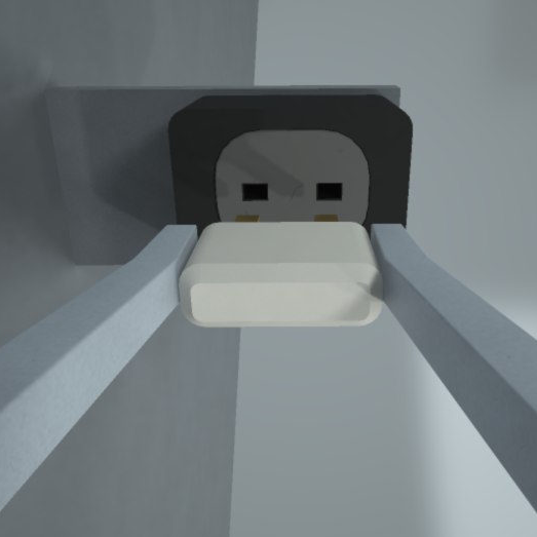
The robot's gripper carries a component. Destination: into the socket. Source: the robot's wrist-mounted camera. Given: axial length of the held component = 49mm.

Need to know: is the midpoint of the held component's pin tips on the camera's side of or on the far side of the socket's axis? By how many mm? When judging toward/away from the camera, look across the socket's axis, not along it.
6.2 mm to the far side

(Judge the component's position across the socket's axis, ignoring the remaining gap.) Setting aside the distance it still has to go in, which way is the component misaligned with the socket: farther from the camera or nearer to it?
Farther

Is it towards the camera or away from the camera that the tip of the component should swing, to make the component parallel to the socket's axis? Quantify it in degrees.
0 degrees

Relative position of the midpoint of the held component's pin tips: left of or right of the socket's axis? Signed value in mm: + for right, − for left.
-0.9

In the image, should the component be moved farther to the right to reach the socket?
Yes

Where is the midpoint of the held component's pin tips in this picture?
(287, 221)

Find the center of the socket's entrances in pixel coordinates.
(292, 192)

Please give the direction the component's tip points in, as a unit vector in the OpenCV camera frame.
[0.00, -0.36, 0.93]

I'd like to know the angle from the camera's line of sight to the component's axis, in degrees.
19

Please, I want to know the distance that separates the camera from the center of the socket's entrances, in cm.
15.7 cm

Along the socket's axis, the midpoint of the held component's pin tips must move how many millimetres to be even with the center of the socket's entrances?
8.7 mm

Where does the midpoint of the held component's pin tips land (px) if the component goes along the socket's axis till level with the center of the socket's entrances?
(287, 211)

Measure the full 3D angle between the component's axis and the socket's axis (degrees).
0
